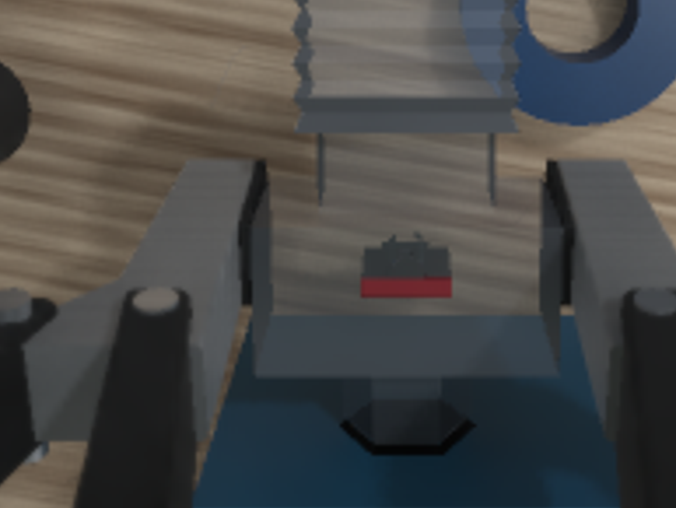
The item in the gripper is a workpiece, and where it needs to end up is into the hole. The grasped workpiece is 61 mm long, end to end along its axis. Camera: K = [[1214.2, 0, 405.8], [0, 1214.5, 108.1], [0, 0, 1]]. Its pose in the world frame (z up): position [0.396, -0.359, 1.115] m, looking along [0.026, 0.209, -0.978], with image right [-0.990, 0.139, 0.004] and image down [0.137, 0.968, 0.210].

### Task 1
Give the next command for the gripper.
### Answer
It's lined up and straight, so push it straight in.
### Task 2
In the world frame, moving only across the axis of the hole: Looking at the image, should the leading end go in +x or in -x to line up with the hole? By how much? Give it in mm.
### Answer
-x, 0.2 mm
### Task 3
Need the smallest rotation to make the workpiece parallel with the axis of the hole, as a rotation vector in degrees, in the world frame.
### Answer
[0, 0, 0]
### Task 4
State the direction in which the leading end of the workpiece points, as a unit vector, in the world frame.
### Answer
[0.14, 0.99, 0.00]
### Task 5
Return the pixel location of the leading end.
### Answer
[406, 418]
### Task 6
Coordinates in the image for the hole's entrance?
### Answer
[407, 425]
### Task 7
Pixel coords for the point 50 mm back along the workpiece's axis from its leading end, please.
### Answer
[406, 55]
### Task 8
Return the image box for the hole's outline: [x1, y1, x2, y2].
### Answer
[342, 398, 472, 455]
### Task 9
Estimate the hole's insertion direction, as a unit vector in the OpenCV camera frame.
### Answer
[0.00, 0.98, 0.21]
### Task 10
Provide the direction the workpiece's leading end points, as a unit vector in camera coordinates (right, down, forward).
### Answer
[0.00, 0.98, 0.21]
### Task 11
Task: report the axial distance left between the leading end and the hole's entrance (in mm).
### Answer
1.0 mm
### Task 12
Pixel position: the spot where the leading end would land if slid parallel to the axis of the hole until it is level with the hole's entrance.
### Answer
[406, 425]
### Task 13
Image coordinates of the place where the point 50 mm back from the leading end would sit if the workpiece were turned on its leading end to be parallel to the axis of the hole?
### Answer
[405, 55]
